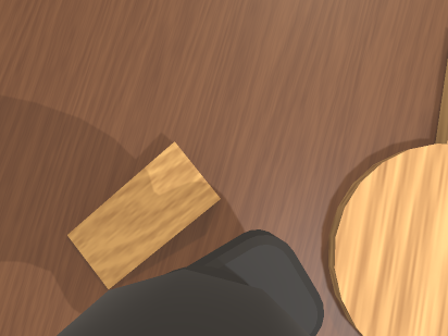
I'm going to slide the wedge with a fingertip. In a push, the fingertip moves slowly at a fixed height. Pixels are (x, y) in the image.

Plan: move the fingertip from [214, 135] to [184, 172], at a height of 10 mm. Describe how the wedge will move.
It slides along with almost no turn.
